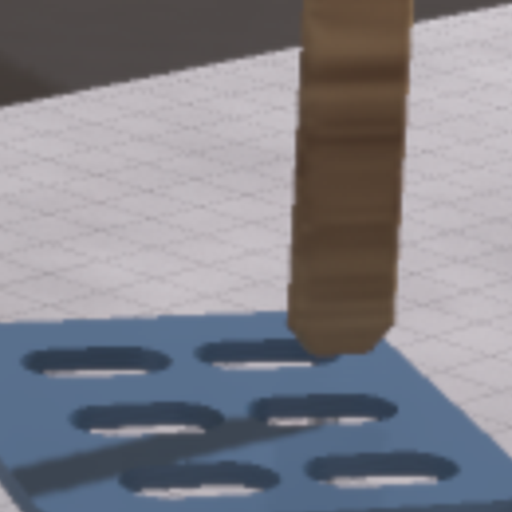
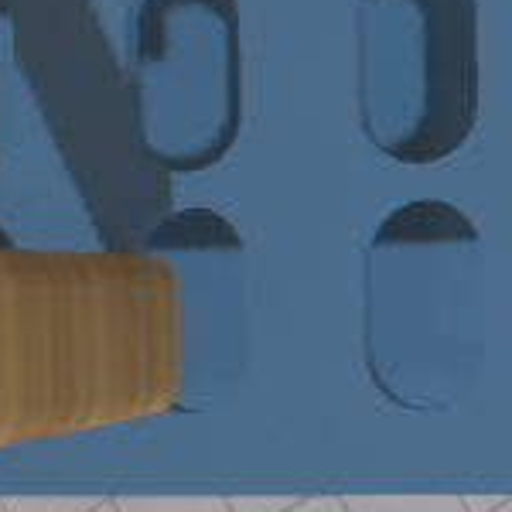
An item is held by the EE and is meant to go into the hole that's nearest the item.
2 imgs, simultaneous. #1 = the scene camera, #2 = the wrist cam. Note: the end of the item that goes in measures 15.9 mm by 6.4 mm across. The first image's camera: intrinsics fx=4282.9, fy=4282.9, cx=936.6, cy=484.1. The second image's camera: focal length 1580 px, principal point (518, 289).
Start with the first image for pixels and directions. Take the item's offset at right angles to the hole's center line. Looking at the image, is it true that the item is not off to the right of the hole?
No
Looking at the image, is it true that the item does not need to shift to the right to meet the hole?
Yes
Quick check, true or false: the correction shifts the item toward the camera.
True
